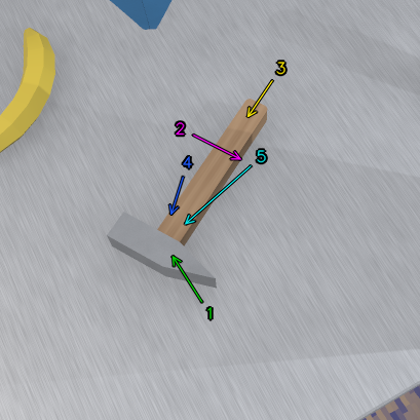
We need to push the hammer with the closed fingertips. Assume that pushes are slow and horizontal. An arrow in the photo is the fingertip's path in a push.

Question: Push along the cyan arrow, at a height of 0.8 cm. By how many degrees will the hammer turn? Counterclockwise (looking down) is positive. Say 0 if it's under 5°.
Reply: 21
